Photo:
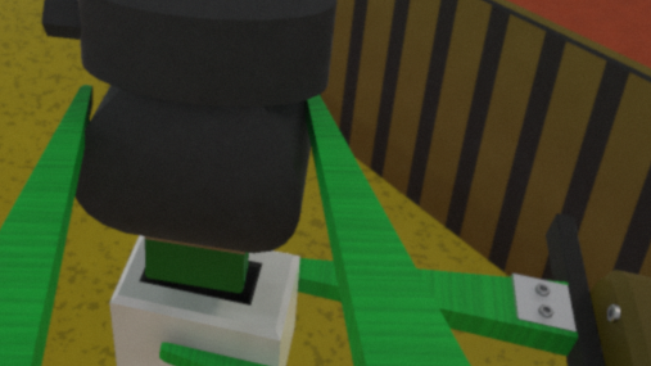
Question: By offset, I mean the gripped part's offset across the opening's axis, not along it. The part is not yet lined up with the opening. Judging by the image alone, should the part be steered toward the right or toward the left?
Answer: Toward the right
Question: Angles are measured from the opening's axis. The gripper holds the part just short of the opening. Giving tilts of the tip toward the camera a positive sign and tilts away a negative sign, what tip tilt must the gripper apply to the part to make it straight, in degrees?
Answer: -6°
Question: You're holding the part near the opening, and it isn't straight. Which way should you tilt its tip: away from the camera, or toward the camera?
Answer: away
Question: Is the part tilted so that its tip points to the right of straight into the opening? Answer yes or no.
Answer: no
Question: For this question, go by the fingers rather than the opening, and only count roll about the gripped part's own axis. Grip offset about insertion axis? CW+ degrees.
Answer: +11°
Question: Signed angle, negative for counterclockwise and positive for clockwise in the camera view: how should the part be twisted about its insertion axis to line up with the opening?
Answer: 4°
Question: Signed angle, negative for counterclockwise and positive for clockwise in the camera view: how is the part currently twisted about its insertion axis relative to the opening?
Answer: -4°
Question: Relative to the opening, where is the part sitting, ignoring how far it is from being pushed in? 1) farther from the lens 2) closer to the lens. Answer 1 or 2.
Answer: 2
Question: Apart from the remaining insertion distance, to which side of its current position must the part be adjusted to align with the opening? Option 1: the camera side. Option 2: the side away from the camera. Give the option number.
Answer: 2
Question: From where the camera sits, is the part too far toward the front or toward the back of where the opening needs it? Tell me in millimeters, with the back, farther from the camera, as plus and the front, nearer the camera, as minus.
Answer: -7 mm
